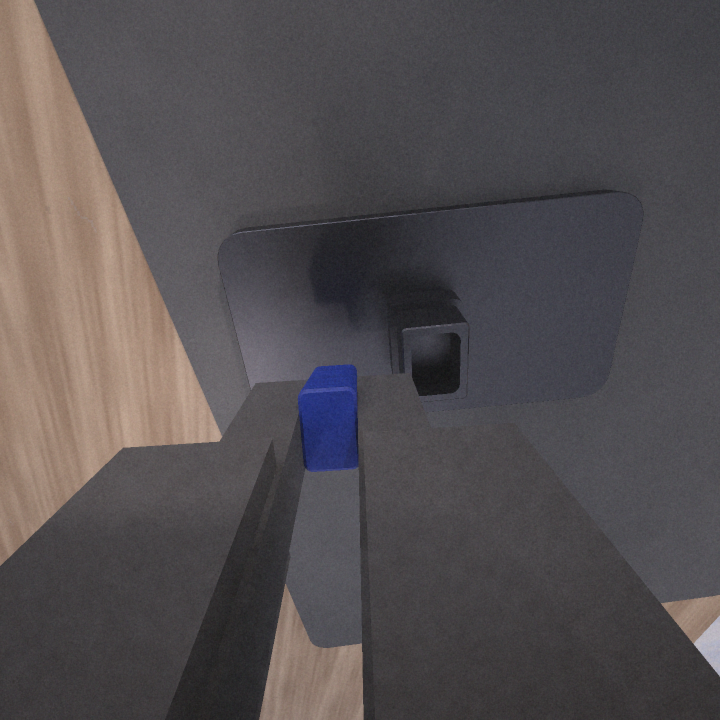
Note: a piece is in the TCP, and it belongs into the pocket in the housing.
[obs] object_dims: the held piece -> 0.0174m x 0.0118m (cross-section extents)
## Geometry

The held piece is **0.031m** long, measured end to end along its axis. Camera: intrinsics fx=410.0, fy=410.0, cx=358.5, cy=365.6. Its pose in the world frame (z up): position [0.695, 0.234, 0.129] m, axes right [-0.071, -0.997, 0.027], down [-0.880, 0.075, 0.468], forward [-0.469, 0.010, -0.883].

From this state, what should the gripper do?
Swing the piece's tail end 2° left and 19° away from the camera, pivoting on its tip. Move the piece 28.1 mm right and 2.7 mm towards the camera. Then slide it straight in.
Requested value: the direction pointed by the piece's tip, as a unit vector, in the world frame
[-0.33, 0.00, -0.94]
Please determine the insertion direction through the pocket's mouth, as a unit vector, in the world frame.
[0.00, 0.00, -1.00]
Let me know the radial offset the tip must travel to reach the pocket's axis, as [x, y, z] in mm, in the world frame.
[5.7, -27.7, 0.0]
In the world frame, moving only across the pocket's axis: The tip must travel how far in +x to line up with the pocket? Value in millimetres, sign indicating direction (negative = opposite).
5.7
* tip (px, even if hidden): [337, 396]
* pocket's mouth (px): [436, 365]
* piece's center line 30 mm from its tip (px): [329, 429]
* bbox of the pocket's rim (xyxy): [410, 331, 461, 397]
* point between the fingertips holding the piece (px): [335, 401]
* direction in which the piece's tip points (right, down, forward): [0.00, -0.15, 0.99]
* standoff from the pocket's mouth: 2.8 mm
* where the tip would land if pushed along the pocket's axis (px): [337, 390]
